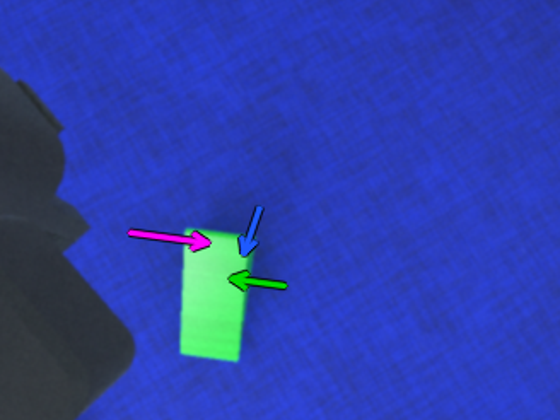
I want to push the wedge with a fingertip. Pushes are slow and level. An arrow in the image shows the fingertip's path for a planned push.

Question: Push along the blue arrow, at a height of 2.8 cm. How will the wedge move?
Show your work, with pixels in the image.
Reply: The push goes from [259, 208] to [244, 253].
In the image, it goes mostly down.
The center of mass is at [218, 277]. Projected to the push's height, it's at [214, 279].
The push's line passes right of the center of mass.
Pushing down, right of the center of mass, turns it clockwise.
Answer: It slides, and turns clockwise by about 15° (seen from above).
